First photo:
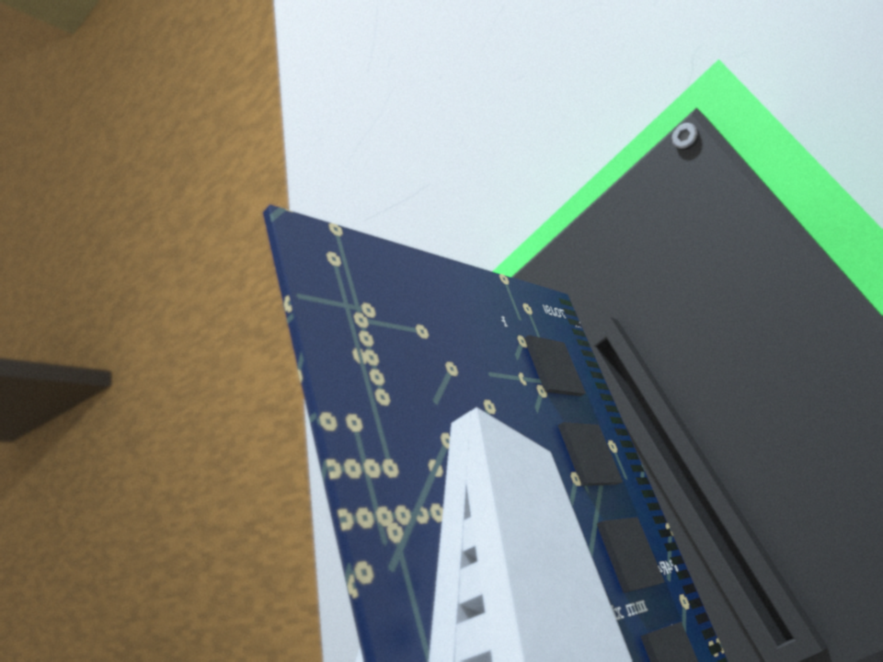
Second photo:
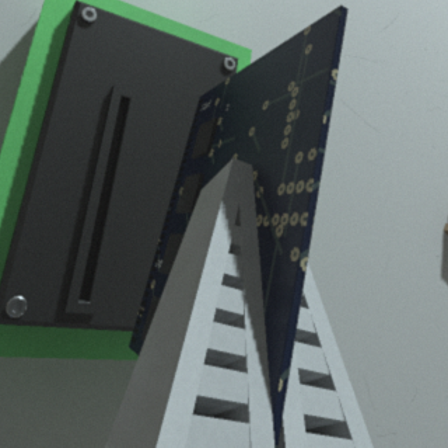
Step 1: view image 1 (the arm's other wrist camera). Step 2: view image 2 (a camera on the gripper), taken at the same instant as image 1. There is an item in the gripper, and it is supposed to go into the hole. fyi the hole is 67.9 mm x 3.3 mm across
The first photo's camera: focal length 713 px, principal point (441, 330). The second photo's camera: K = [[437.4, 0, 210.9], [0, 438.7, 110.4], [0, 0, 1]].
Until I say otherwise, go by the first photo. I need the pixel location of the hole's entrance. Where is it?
(681, 474)

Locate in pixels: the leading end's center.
(642, 476)

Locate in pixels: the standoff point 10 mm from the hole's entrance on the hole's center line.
(660, 474)

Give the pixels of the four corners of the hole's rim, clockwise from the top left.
(594, 346), (606, 337), (793, 639), (777, 646)

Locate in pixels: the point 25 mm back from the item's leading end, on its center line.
(547, 478)

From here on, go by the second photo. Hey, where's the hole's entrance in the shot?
(106, 192)

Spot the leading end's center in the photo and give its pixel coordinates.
(170, 209)

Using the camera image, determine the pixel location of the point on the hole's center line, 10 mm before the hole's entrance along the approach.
(114, 190)

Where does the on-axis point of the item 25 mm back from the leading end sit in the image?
(210, 205)

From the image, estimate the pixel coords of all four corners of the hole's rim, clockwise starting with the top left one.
(121, 95), (130, 98), (89, 302), (78, 301)

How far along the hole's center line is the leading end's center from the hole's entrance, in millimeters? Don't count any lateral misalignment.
38.0 mm

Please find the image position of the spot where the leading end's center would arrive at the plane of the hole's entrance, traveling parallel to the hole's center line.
(127, 212)

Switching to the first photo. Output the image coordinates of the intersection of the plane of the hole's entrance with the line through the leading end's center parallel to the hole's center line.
(731, 477)

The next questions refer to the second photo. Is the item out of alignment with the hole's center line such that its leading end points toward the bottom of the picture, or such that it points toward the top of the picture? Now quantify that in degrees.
Down, 1°

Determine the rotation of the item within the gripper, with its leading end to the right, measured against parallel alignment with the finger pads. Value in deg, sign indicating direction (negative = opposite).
0

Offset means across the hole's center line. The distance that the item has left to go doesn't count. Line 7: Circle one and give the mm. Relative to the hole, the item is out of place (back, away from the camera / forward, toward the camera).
Back, away from the camera, 6.3 mm

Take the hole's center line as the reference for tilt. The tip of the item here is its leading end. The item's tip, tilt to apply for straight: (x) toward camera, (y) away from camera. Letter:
x

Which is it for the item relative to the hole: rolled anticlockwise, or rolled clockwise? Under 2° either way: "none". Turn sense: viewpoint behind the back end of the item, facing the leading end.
Clockwise

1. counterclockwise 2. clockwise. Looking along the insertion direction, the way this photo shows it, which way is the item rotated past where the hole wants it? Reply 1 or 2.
2
